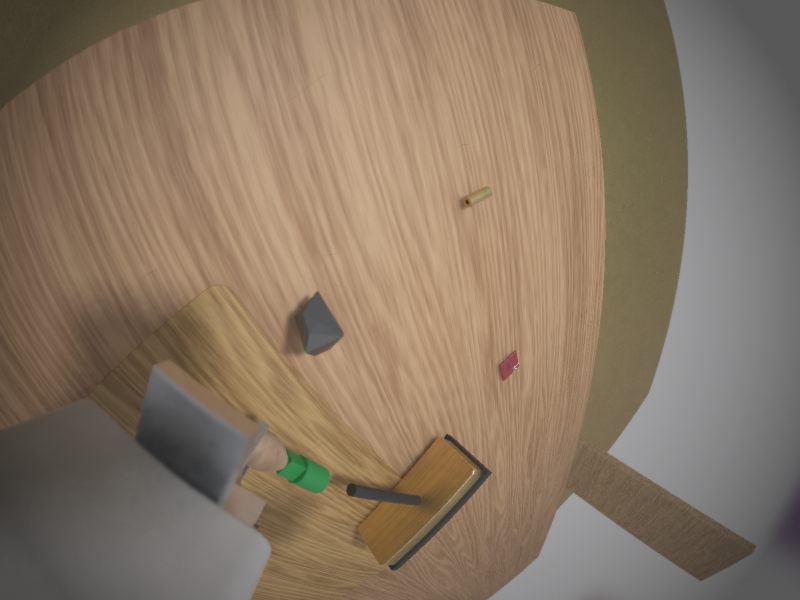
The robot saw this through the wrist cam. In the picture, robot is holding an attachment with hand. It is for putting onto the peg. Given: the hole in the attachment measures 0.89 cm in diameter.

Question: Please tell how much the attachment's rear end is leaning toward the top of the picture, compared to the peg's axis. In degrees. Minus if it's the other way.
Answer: 9
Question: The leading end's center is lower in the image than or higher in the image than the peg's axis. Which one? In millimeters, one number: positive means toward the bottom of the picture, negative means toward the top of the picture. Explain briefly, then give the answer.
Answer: Leading end at (319, 480), peg at (351, 489)
Gap along the axis ≈ 24.3 mm
Pushed straight on, it lands at (351, 487)
Its miss has a component of 2.2 px toward the top of the picture
Scale that way ≈ 1.65 px/mm
Offset = 2.2 / 1.65 = 1.3 mm
So: -1.3
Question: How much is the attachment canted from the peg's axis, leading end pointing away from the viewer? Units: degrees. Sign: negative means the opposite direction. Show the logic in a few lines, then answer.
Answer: If it were straight, the attachment would be seen about 52° from end-on
It's seen about 46° from end-on
Its rear end leans 52 - 46 = 6° toward the viewer, so its leading end points away from the viewer
So: 6
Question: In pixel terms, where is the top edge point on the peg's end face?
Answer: (352, 483)
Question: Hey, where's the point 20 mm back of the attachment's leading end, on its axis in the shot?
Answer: (292, 467)
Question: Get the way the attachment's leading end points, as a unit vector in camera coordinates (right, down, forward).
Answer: [0.49, 0.67, 0.56]
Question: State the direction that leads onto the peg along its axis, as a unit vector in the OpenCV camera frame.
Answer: [0.61, 0.53, 0.59]
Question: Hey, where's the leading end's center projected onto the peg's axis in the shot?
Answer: (318, 482)
